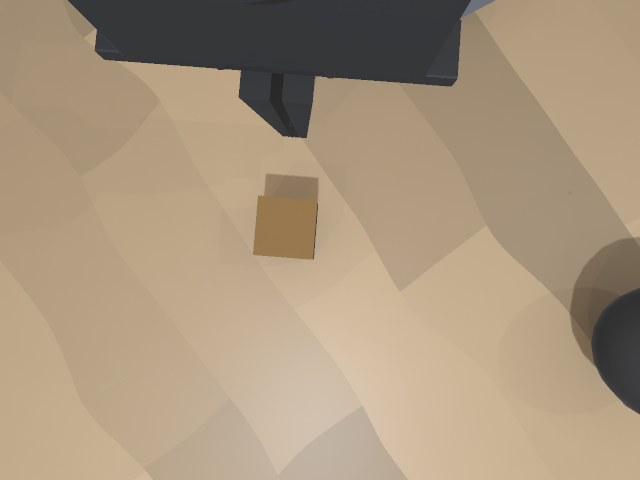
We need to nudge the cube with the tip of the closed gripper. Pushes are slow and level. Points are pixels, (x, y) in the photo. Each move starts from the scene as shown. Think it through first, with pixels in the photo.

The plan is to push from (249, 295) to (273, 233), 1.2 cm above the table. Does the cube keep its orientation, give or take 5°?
Center of mass: (288, 229)
Looking along the push, its line passes 0.7 cm left of the center of mass.
Pushing on the left turns it clockwise.
Answer: No.

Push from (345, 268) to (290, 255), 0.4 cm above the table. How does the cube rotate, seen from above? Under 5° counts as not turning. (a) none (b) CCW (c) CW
Center of mass: (288, 229)
Looking along the push, its line passes 1.3 cm left of the center of mass.
Pushing on the left turns it clockwise.
Answer: c

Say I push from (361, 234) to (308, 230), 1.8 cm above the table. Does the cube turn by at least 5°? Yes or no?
Center of mass: (288, 229)
The line of the push goes through the center of mass.
That leaves almost no lever to turn it.
Answer: No
